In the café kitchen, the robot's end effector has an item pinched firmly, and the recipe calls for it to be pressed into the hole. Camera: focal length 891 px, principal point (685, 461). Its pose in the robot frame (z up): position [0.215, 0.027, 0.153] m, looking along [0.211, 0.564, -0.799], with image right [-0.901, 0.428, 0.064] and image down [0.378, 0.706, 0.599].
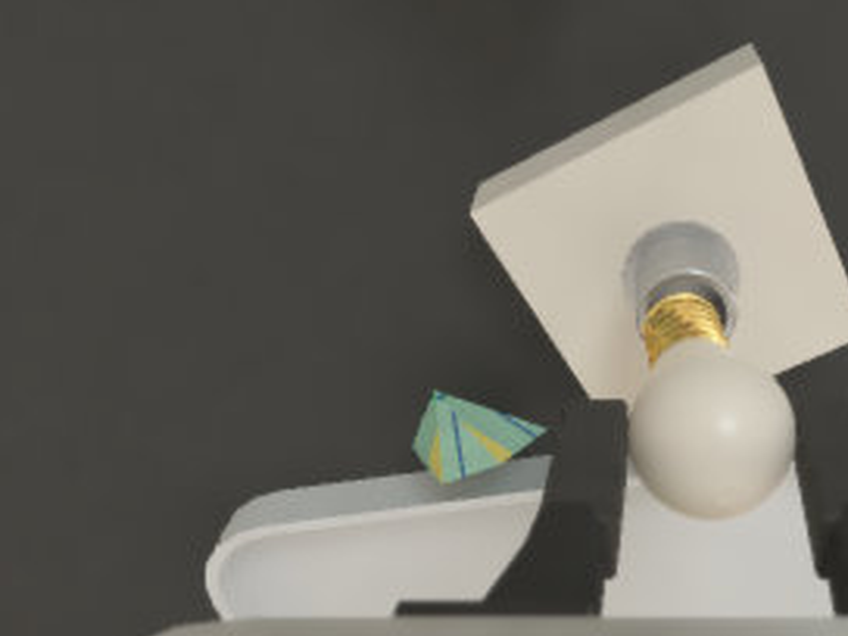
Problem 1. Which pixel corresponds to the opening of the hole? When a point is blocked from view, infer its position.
(686, 318)
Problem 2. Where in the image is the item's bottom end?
(680, 324)
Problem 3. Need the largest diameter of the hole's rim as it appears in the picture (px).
82
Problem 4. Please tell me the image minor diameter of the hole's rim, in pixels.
73
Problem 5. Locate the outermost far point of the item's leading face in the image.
(683, 354)
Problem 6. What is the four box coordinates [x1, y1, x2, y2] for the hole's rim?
[646, 280, 727, 353]
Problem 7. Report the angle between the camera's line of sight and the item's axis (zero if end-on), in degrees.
36
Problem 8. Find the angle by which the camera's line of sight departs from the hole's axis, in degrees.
28
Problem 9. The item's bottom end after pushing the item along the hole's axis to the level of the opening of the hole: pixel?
(678, 312)
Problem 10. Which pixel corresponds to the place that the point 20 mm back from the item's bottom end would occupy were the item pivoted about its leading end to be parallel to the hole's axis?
(688, 395)
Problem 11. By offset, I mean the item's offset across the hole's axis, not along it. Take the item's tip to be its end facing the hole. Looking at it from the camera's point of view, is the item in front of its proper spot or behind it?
front
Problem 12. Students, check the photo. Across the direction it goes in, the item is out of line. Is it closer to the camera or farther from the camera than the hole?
Closer
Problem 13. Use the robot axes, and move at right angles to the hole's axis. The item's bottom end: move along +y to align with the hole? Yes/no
Yes
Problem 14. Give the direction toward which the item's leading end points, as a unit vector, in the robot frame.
[0.04, -0.15, -0.99]
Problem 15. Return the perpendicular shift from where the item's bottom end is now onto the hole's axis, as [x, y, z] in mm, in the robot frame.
[-0.7, 1.4, 0.0]
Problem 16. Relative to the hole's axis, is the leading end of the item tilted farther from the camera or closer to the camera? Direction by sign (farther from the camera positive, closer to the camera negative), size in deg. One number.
-8
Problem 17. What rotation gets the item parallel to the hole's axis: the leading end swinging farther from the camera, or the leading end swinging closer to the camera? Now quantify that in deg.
8 degrees farther
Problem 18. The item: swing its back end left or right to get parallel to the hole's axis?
Left
